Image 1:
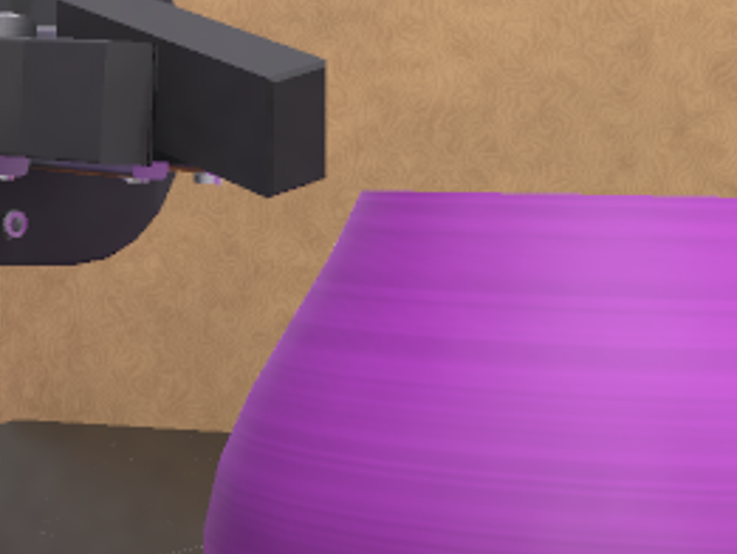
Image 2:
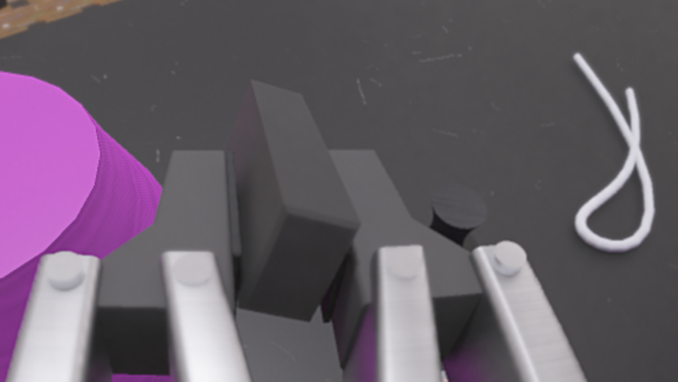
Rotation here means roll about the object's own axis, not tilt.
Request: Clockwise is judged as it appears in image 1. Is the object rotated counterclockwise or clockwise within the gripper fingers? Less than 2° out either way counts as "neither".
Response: Counterclockwise
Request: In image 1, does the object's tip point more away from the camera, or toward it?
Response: Toward
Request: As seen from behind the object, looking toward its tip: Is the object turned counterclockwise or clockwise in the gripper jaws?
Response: Clockwise
